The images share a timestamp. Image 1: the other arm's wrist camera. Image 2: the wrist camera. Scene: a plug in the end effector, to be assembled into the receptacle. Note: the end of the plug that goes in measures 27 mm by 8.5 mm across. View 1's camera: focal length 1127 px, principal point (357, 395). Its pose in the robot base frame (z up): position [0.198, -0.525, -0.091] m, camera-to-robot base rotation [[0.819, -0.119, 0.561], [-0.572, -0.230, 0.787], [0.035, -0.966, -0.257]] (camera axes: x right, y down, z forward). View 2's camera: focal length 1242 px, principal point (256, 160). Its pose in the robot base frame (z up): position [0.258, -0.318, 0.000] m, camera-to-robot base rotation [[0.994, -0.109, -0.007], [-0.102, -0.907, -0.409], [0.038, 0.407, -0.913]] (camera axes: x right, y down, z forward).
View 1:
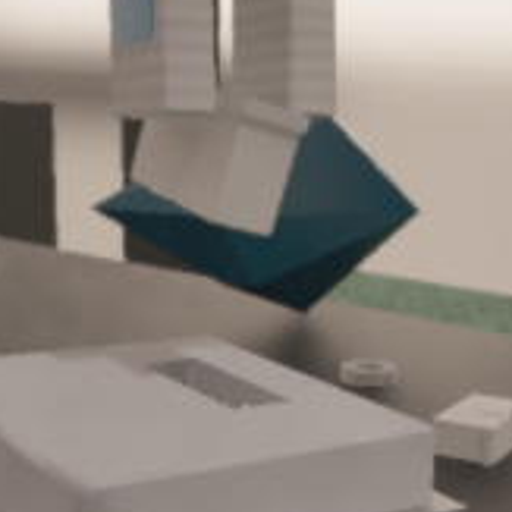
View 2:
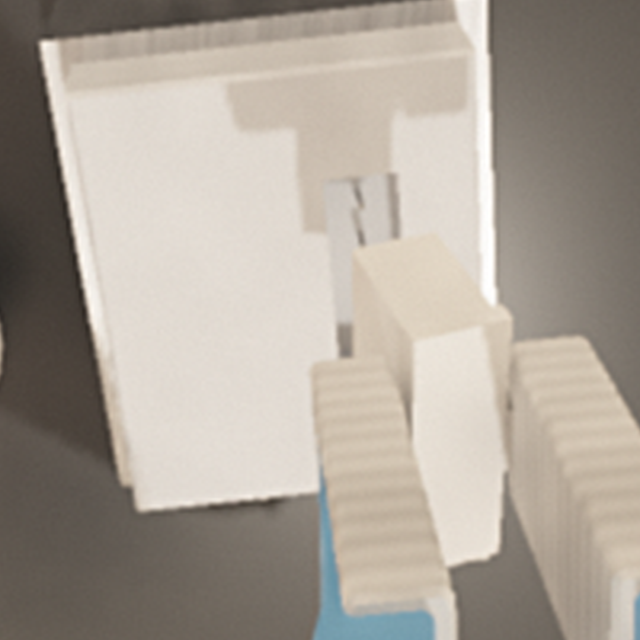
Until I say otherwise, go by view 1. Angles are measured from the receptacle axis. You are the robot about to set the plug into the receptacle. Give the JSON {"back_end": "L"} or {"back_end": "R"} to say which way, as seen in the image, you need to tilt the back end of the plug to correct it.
{"back_end": "L"}

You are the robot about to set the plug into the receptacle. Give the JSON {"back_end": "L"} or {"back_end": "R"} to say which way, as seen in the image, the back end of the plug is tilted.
{"back_end": "R"}

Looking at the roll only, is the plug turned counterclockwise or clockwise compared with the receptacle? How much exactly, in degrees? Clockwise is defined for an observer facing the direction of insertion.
Clockwise, 1°

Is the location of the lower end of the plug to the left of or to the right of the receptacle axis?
Left

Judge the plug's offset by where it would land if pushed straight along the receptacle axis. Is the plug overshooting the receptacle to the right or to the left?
left

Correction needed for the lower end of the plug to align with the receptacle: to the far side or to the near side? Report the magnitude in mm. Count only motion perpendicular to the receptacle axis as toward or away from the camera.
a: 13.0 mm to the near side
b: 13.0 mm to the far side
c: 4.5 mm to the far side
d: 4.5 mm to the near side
d

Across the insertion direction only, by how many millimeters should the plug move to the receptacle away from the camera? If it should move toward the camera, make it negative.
-4.5 mm
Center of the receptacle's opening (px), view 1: (213, 381)
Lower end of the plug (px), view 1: (195, 206)
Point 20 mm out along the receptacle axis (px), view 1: (213, 234)
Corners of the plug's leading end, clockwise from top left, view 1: (129, 178), (182, 192), (269, 236), (211, 222)
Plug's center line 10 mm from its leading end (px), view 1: (216, 133)
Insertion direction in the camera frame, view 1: [-0.03, 0.97, 0.26]
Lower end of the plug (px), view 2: (392, 349)
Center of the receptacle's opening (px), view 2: (367, 279)
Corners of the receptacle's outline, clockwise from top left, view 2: (322, 180), (398, 172), (410, 371), (339, 379)
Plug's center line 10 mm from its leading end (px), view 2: (433, 414)
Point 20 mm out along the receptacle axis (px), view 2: (391, 374)
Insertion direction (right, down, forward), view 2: [-0.04, -0.41, 0.91]
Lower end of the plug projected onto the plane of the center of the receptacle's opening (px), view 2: (365, 242)
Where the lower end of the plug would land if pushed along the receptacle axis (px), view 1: (196, 373)
